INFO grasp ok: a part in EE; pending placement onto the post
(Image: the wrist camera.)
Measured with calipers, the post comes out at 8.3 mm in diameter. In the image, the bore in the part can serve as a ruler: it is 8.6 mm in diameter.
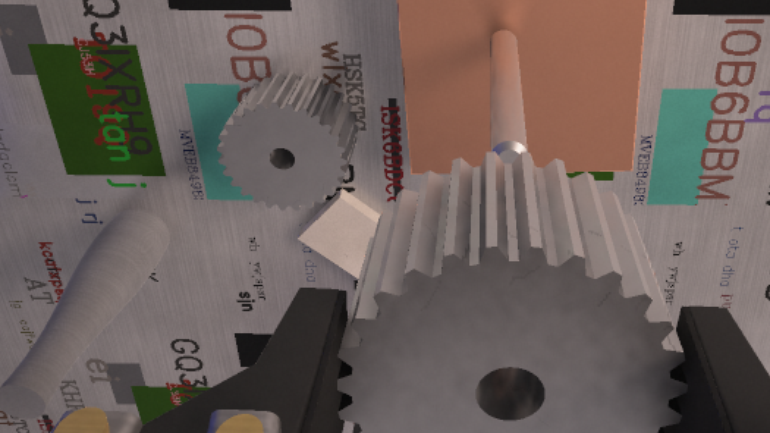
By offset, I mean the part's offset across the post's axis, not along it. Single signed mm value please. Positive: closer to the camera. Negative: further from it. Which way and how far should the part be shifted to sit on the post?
-9.2
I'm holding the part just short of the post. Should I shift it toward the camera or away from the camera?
I should shift it away from the camera.
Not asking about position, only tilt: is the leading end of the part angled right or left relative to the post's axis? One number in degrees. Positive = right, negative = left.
0
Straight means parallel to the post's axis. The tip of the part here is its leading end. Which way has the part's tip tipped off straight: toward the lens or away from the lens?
Away from the lens, by 5°.
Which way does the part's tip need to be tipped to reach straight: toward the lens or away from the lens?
Toward the lens, by 5°.
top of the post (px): [509, 160]
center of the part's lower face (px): [505, 276]
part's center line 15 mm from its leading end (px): [508, 350]
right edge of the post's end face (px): [521, 159]
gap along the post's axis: 44.6 mm
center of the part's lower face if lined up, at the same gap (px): [518, 319]
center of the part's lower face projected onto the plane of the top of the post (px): [500, 125]
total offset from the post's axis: 9.3 mm
